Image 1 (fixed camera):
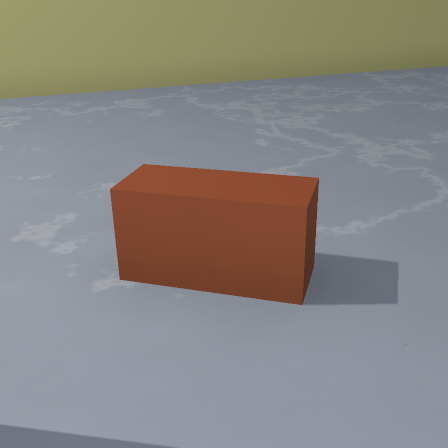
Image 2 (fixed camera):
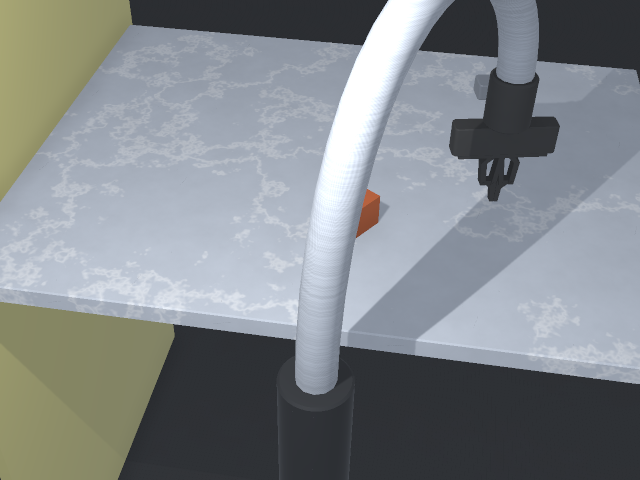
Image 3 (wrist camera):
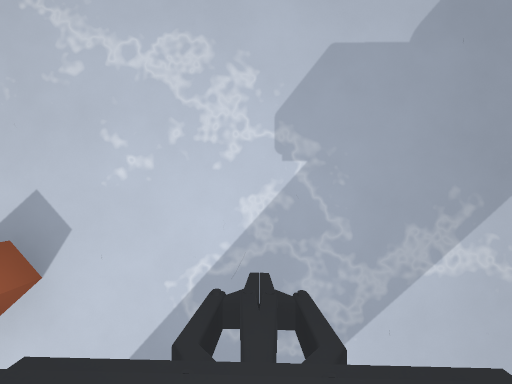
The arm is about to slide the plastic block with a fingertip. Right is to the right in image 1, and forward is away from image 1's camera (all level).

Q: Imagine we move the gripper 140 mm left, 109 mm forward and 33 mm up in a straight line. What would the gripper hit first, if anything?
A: Nothing
